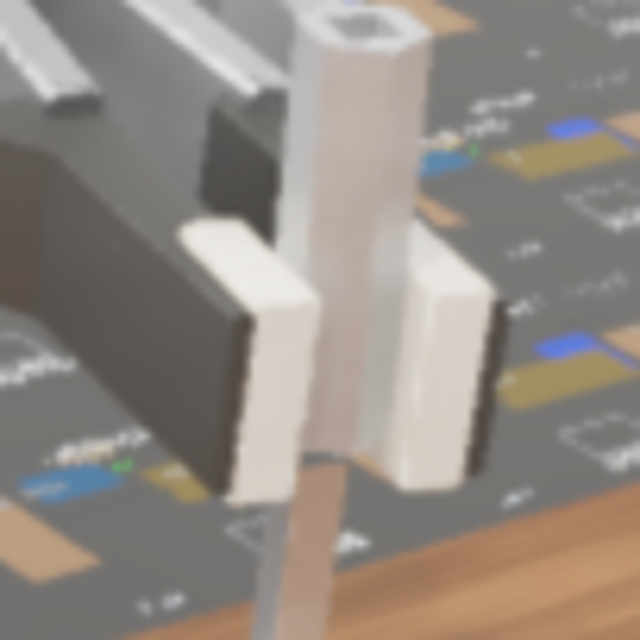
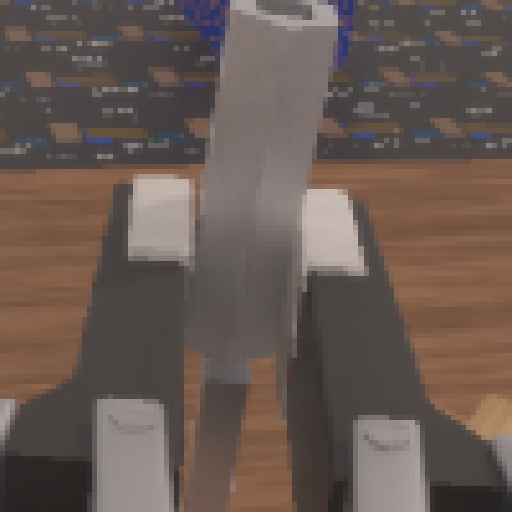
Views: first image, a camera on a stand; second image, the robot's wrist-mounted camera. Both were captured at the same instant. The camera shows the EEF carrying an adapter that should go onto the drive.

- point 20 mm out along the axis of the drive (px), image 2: (245, 238)
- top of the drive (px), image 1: (311, 452)
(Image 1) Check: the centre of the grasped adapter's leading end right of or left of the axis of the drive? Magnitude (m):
right, 0.0014 m
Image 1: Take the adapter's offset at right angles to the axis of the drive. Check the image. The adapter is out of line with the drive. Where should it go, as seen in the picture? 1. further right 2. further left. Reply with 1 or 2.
2
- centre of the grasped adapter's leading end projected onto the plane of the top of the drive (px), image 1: (323, 459)
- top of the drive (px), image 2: (226, 369)
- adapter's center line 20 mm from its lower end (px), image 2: (249, 205)
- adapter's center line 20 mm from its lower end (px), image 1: (342, 260)
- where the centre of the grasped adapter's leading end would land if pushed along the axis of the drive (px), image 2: (221, 361)
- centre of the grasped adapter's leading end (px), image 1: (327, 428)
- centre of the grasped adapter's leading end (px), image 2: (224, 338)
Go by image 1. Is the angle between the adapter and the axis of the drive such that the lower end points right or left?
right
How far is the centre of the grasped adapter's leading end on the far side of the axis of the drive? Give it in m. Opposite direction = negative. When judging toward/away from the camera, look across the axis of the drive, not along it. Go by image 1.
-0.0013
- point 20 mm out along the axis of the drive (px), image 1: (332, 285)
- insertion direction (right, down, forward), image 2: [-0.05, 0.83, 0.56]
